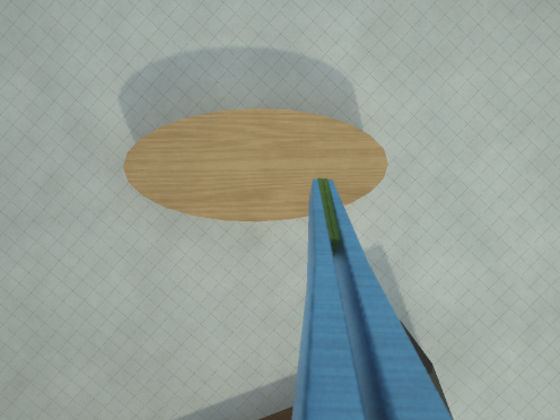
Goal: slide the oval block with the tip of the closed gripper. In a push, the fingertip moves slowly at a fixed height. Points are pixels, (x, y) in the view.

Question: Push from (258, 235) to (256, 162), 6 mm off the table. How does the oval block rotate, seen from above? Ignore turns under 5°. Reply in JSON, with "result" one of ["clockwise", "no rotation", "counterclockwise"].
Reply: {"result": "no rotation"}
